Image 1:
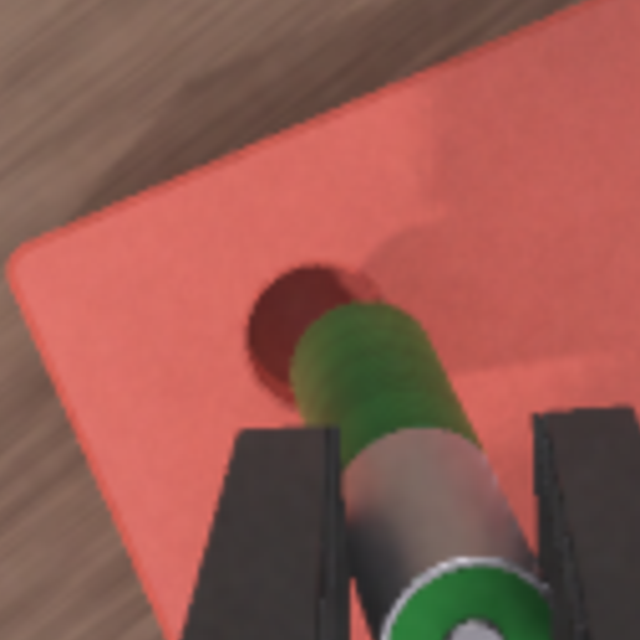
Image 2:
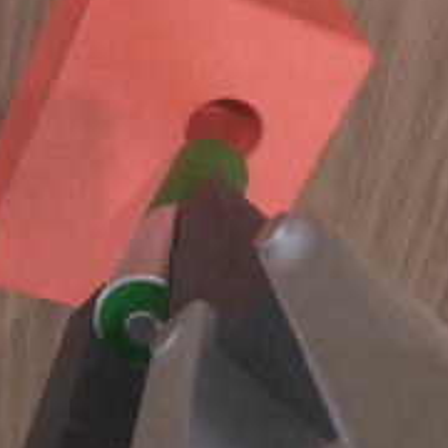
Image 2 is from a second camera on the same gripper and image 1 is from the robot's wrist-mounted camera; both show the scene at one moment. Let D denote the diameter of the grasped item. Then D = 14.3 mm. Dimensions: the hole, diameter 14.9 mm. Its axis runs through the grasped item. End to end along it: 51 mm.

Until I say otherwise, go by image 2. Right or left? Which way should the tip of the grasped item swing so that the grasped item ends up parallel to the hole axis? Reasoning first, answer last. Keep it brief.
Tip at (210,174)
50 mm back along its center line: (144,324)
If it were straight, that would be at (257,375)
The difference has a component of 95.5 px left
At about 7.42 px/mm, that's 95.5 / 7.42 = 12.9 mm
Its back end leans asin(12.9 / 50) = 15° that way, so its tip points right
Final answer: left
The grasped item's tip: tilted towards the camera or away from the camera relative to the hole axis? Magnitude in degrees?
away, 14°
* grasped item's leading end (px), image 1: (362,368)
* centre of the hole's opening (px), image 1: (319,338)
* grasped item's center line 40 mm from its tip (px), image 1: (445,576)
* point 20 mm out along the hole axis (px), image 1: (326,355)
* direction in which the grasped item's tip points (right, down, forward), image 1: [-0.20, -0.39, 0.90]
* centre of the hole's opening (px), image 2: (224,134)
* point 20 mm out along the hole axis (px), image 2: (240,193)
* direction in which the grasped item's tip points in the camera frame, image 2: [0.14, -0.28, 0.95]
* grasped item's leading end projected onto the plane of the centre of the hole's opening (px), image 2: (202,140)
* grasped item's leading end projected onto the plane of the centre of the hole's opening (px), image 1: (356,358)
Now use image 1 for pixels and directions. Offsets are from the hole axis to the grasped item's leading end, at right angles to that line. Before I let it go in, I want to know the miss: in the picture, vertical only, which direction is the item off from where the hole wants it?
Down
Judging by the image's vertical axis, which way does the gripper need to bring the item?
Up
